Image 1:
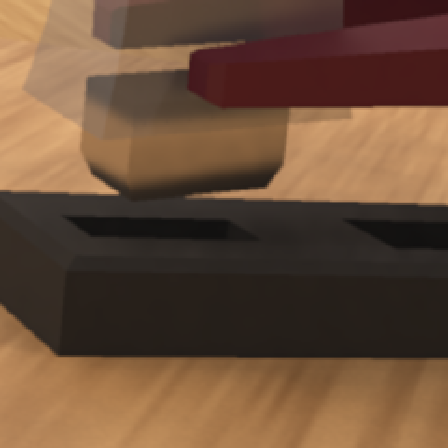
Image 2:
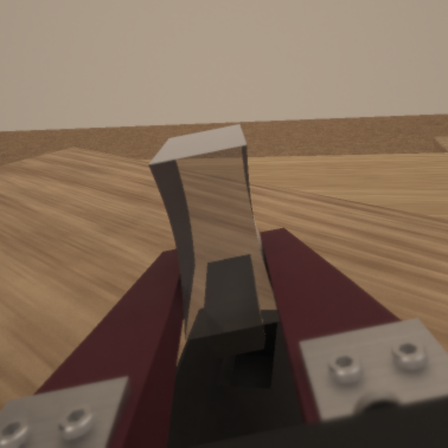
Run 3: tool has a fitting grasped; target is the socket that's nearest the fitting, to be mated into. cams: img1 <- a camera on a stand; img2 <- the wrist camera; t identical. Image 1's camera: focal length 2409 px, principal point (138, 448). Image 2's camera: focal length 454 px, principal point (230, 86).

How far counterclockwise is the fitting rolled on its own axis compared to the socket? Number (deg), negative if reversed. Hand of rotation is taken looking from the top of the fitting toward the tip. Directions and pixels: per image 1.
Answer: 11
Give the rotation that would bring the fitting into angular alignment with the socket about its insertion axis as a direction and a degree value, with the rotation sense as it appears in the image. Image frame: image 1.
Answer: clockwise 11 deg
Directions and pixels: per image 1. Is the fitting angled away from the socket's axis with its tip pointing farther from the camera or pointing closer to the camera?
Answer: farther
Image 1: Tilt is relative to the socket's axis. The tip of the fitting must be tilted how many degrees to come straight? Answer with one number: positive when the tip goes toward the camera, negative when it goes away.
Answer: +8°
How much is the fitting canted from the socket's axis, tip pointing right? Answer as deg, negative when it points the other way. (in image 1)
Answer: 0
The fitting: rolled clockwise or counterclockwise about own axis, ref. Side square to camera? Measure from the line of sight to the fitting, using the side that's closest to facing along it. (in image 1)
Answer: counterclockwise
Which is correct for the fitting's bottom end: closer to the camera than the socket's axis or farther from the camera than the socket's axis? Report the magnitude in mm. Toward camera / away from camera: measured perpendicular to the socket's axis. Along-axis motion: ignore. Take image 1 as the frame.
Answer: 1.6 mm closer
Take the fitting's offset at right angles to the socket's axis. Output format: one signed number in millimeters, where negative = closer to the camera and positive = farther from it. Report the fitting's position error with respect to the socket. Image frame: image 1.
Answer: -1.6
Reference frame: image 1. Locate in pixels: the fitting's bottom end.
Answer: (179, 181)
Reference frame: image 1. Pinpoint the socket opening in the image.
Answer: (161, 228)
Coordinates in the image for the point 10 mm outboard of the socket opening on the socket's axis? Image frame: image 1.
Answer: (169, 159)
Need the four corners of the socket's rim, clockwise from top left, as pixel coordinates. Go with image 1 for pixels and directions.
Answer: (60, 215), (228, 219), (263, 241), (90, 236)
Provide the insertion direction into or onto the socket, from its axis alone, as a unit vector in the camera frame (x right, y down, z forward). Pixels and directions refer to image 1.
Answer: [-0.10, 0.95, 0.29]
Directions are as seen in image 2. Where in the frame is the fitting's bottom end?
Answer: (239, 328)
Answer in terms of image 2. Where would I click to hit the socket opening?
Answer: (250, 350)
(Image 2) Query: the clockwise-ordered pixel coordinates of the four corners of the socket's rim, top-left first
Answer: (233, 320), (277, 321), (270, 388), (216, 385)
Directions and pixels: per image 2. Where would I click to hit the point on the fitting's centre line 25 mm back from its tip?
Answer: (221, 240)
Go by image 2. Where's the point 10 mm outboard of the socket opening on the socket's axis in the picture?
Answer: (247, 317)
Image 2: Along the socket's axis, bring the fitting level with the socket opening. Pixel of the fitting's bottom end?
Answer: (241, 352)
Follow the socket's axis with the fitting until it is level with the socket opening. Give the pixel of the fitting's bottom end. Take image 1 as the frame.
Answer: (173, 231)
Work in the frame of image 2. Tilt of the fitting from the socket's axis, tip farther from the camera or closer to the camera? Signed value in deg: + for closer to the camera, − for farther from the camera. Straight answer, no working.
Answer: 4
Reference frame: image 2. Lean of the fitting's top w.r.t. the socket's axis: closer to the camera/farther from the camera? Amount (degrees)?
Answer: 4° farther
